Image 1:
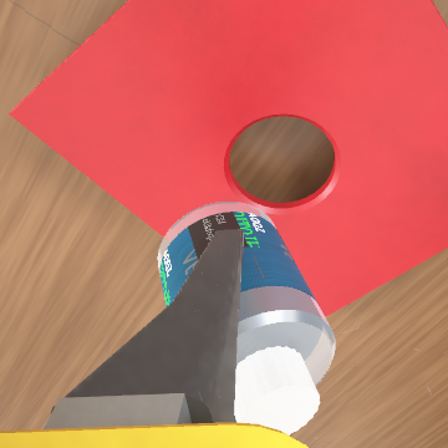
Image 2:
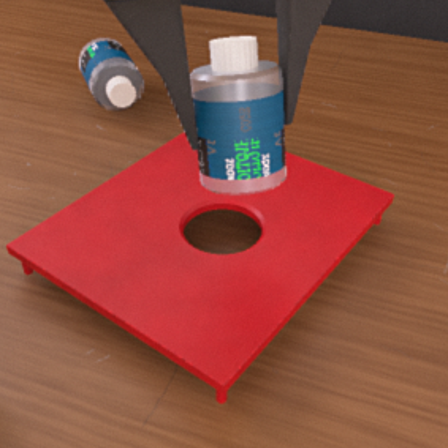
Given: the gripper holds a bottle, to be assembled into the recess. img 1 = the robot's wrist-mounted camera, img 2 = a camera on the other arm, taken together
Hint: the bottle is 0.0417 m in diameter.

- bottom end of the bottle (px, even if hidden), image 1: [218, 249]
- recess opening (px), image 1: [282, 167]
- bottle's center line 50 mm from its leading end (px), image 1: [260, 361]
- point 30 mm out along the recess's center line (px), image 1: [285, 209]
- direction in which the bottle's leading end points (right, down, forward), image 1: [-0.36, -0.52, 0.78]
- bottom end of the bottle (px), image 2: [243, 181]
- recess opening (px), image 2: [222, 225]
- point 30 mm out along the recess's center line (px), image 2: [222, 182]
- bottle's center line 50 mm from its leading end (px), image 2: [235, 77]
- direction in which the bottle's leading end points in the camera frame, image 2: [0.08, 0.91, 0.41]
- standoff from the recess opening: 46.5 mm
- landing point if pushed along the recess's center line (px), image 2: [241, 251]
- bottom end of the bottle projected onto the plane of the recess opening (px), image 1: [226, 177]

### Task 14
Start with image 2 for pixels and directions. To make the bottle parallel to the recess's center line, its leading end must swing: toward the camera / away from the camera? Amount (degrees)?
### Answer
away, 16°

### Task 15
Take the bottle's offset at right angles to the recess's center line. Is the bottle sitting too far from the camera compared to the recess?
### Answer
No

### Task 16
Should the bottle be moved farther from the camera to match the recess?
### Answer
Yes

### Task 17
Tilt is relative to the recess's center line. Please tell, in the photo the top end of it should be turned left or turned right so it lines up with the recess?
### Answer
right

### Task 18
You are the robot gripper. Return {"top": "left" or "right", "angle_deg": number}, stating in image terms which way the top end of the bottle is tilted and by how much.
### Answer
{"top": "left", "angle_deg": 6}

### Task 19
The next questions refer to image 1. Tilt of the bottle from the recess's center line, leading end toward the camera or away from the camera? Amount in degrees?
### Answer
away, 2°

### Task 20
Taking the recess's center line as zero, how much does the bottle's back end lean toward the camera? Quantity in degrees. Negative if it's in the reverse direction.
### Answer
+2

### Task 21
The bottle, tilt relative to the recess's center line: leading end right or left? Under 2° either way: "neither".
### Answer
left

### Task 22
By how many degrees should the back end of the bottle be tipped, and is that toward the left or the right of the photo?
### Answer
17°, toward the left.
